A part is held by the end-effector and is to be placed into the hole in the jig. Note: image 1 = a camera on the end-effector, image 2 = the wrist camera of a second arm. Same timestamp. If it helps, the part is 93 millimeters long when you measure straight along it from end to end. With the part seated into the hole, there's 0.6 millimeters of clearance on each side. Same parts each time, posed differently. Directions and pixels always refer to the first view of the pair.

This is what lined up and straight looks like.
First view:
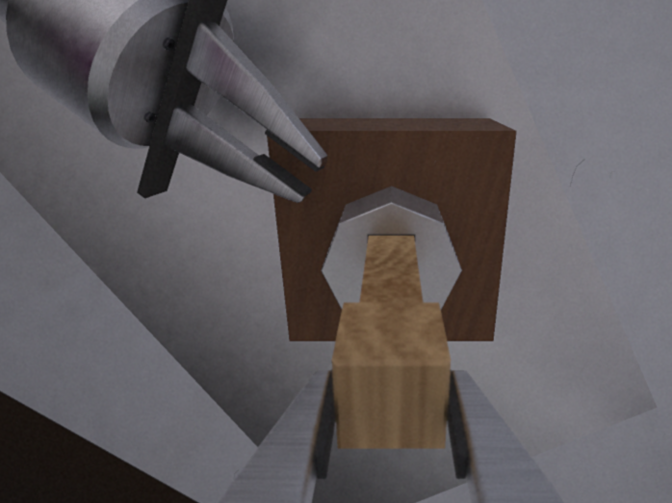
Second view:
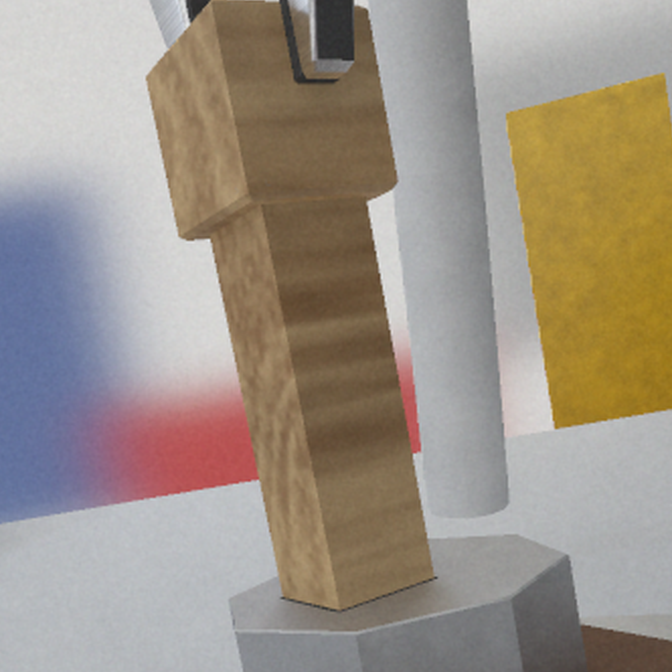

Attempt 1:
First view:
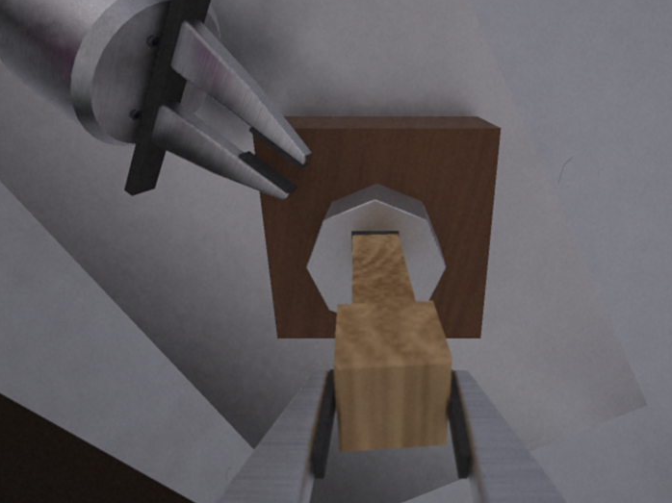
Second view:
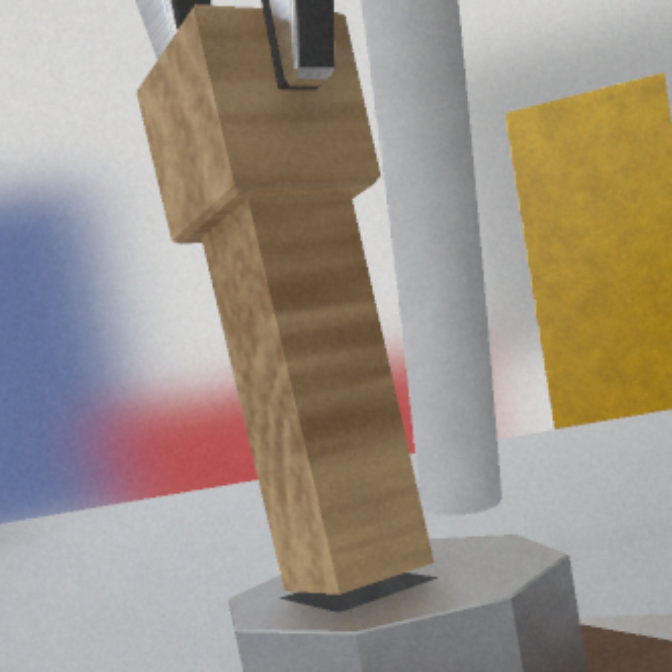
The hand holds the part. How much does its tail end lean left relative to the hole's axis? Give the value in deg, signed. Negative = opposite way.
-5

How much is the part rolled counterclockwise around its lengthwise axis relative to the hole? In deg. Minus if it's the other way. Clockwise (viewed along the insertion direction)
0

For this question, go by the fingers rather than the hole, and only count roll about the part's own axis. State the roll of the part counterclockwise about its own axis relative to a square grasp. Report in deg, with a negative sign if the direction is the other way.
0

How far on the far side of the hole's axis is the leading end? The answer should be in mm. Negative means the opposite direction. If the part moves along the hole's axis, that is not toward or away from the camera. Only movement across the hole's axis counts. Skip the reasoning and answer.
0.5

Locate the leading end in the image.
[375, 255]

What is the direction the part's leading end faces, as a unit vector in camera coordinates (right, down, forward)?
[-0.08, -0.39, 0.92]

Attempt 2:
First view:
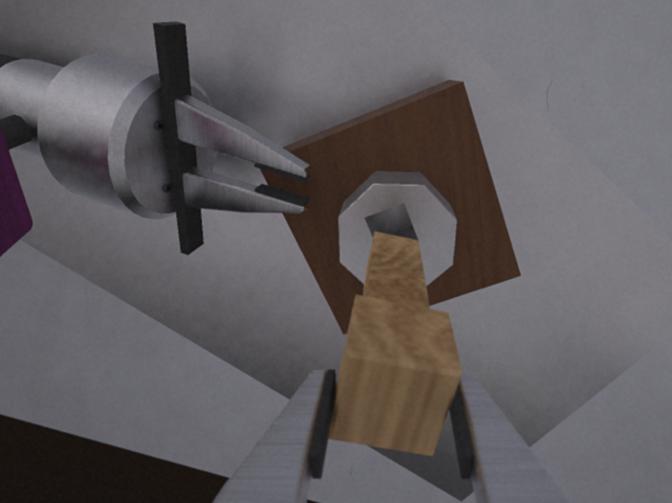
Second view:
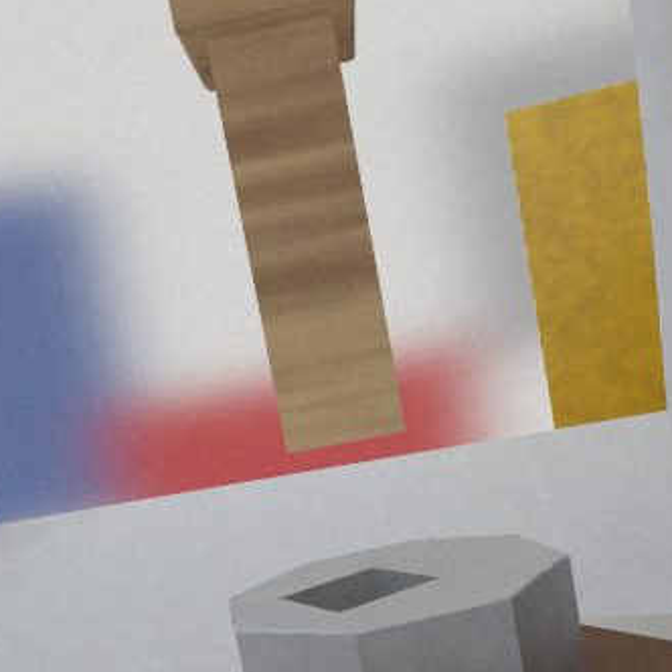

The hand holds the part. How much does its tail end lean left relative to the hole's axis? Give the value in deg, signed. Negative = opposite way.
0

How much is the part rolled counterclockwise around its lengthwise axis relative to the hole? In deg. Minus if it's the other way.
-33

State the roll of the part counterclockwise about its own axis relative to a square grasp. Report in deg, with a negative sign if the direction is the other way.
-12

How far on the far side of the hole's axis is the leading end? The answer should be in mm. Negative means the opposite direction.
3.3

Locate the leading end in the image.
[391, 256]

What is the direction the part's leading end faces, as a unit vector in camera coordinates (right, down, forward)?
[0.00, -0.39, 0.92]

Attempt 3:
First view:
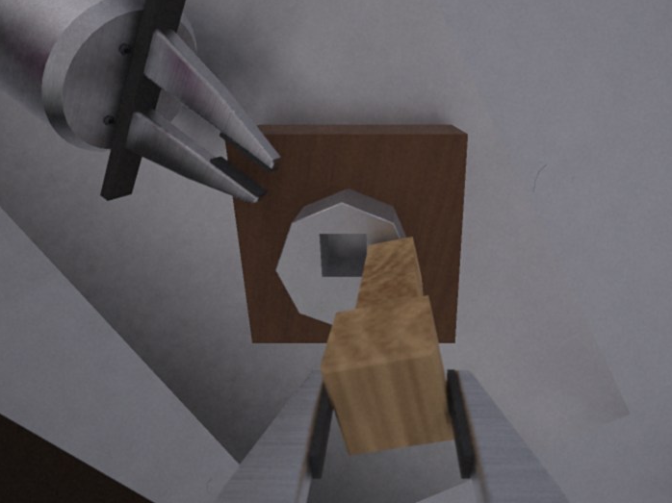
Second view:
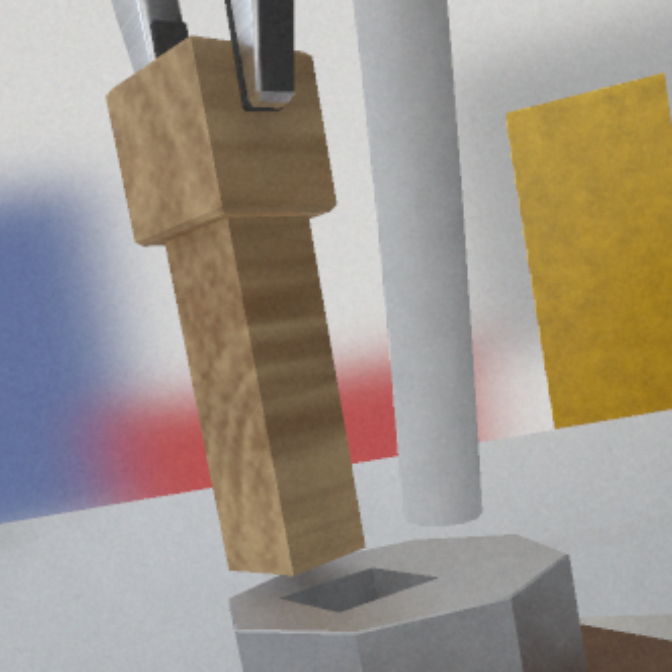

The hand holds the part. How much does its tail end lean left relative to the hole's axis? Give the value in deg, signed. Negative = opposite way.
1

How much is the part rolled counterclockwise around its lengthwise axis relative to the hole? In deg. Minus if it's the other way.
13

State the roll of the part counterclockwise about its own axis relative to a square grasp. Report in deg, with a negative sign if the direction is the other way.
13

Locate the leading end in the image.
[395, 261]

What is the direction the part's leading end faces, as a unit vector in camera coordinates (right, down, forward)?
[0.02, -0.36, 0.93]

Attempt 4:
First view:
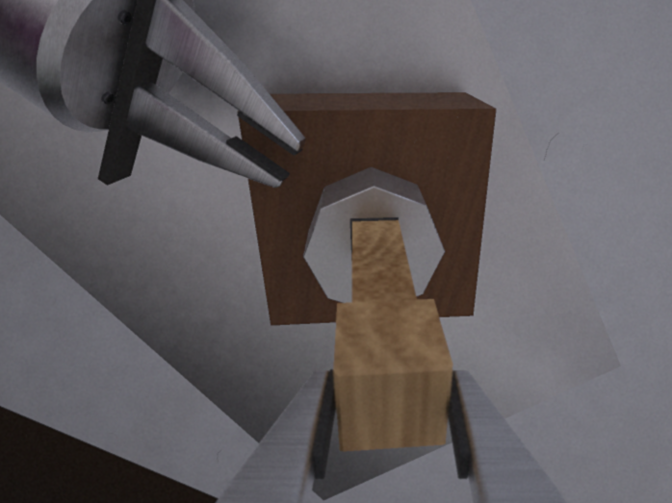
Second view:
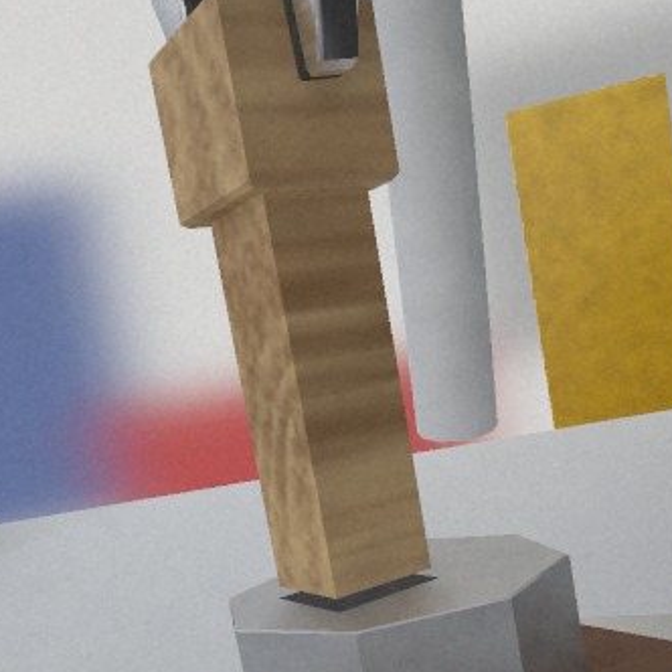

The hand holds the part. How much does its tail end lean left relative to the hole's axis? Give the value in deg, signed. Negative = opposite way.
0

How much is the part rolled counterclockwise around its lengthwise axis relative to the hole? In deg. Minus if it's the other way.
0

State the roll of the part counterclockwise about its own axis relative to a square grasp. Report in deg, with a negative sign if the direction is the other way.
0

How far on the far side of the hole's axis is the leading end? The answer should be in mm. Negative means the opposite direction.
0.0

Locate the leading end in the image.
[375, 241]

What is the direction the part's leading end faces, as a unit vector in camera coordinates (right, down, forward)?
[-0.08, -0.47, 0.88]

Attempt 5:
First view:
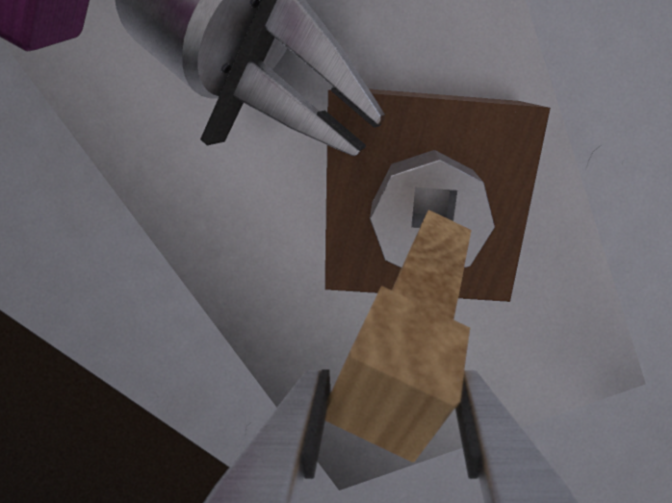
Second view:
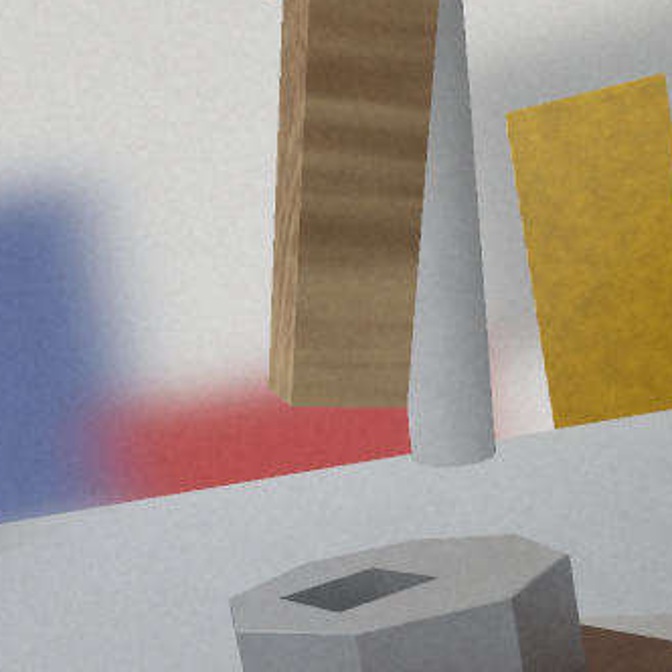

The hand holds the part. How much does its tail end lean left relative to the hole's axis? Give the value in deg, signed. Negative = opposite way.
16

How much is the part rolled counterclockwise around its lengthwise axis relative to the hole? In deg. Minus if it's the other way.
-18

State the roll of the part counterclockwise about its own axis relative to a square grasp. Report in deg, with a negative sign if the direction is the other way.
-21

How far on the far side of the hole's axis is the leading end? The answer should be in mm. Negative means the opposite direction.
2.5

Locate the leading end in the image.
[440, 238]

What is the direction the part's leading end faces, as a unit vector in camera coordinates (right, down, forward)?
[0.24, -0.48, 0.84]
